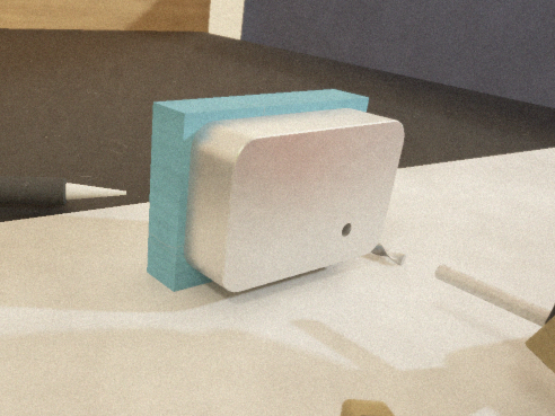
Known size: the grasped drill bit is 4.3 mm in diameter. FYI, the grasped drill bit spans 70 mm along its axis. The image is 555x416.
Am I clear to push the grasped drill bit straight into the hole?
Yes. It's lined up and straight, so push it straight in.
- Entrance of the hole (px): (346, 229)
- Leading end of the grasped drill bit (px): (438, 270)
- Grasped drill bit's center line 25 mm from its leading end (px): (525, 309)
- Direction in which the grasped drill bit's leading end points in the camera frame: [-0.56, -0.41, 0.72]
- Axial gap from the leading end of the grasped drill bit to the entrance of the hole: 33.7 mm
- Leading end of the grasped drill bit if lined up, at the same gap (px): (438, 271)
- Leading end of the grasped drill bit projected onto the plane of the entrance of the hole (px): (346, 229)
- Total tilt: 0°
